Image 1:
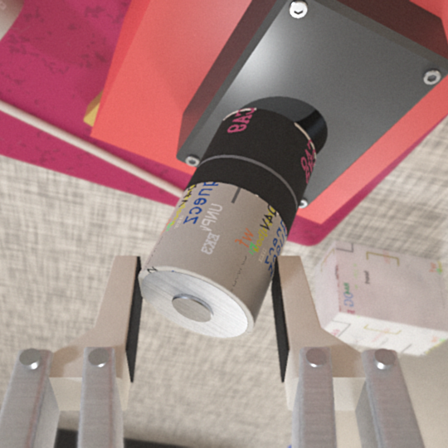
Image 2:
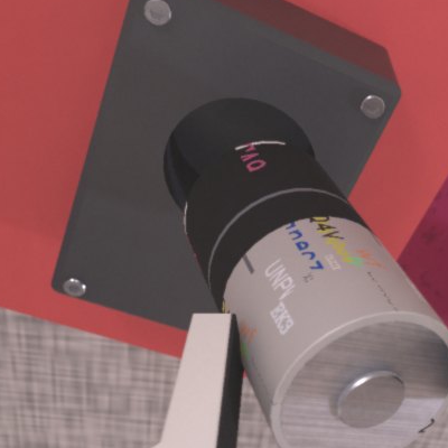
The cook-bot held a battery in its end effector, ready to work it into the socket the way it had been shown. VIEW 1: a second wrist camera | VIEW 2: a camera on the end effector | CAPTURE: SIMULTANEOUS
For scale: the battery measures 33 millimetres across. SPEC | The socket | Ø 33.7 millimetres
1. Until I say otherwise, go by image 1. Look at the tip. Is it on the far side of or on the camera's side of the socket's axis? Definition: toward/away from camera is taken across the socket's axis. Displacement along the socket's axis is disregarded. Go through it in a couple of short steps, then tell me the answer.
Image 1: tip at (265, 148), socket at (276, 135)
Image 2: tip at (260, 213), socket at (241, 172)
Let g be the gap along the axis, d the offset away from image 1's camera, and s the offset to the right in image 1
s ≈ -3.6 mm
In image 1 it looks 4.2 mm out along the axis: 0.7 g + 0.72 d + 0.01 s = 4.2
In image 2 it looks 8.3 mm out along the axis: 0.46 g - 0.87 d + 0.18 s = 8.3
Solving: g = 10.8 mm, d = -4.6 mm
=> camera's side

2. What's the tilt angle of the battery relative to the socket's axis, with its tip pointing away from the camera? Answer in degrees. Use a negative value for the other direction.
1

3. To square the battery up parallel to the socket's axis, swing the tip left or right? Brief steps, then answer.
Tip at (265, 148)
50 mm back along its center line: (208, 272)
If it were straight, that would be at (261, 283)
The difference has a component of 52.9 px left
At about 3.71 px/mm, that's 52.9 / 3.71 = 14.3 mm
Its tail end leans asin(14.3 / 50) = 17° that way, so its tip points right
=> left
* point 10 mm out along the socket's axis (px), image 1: (276, 156)
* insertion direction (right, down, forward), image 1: [0.08, -0.80, 0.59]
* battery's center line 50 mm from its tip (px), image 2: (344, 355)
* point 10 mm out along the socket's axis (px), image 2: (240, 194)
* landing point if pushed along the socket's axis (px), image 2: (260, 189)
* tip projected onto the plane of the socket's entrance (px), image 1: (266, 125)

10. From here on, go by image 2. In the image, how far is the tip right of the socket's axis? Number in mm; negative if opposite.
4.4

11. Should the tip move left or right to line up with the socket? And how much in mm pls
left, 4.4 mm

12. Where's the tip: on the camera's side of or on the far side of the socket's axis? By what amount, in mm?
far side, 3.9 mm

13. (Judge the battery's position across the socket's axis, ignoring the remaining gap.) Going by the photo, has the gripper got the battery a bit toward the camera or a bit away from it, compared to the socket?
A bit away from the camera, 3.9 mm.
